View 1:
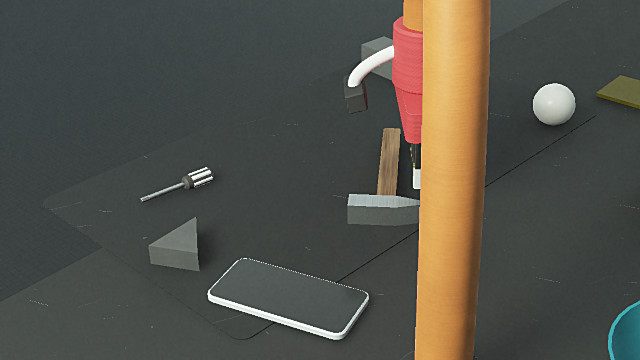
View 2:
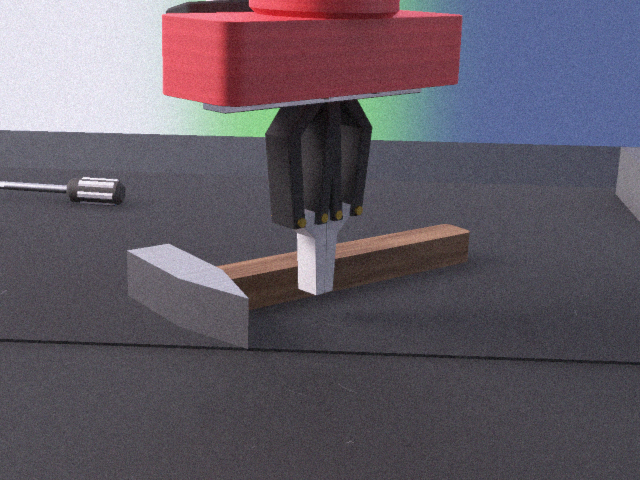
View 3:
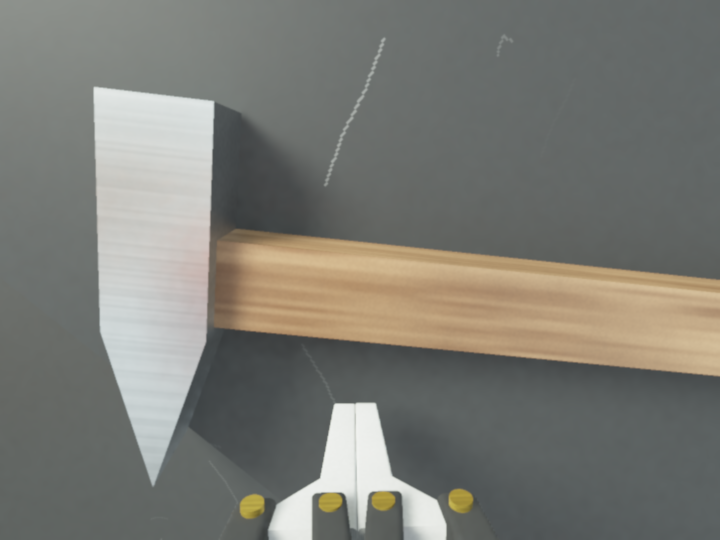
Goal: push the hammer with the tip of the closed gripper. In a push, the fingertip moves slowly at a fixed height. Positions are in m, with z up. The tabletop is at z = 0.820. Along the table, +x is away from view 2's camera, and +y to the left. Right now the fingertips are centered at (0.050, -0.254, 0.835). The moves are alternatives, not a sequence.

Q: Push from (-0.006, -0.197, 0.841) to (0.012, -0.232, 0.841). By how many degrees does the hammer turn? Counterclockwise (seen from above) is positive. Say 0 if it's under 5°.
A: 16

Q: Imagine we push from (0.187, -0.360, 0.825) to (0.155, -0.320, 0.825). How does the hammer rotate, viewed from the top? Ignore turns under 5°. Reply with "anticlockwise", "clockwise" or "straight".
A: straight

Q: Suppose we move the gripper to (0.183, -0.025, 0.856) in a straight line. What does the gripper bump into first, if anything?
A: The hammer
